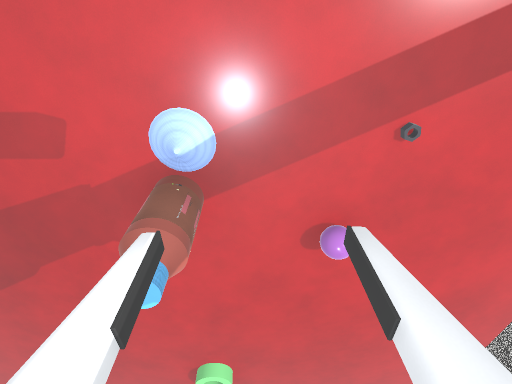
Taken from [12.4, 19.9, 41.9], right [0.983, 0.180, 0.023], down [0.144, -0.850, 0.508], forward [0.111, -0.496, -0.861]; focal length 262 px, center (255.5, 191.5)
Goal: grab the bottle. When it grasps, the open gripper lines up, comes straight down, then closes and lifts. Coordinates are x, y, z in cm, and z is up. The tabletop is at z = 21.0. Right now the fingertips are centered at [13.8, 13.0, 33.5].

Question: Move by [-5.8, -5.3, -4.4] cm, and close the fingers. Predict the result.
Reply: It slips out of the fingers as they lift.

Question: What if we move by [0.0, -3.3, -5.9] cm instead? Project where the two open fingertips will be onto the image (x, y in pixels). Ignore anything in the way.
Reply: [187, 218] and [300, 214]

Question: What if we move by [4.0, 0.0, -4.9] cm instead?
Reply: [255, 192] and [382, 189]

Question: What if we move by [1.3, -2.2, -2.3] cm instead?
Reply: [200, 245] and [341, 241]

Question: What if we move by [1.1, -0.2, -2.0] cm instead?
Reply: [197, 217] and [352, 213]

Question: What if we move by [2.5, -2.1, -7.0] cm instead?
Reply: [228, 200] and [337, 197]

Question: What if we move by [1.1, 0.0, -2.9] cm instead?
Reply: [201, 204] and [348, 200]

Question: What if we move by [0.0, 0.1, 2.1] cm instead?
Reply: [145, 278] and [365, 271]

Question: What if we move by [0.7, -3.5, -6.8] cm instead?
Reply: [200, 214] and [306, 211]
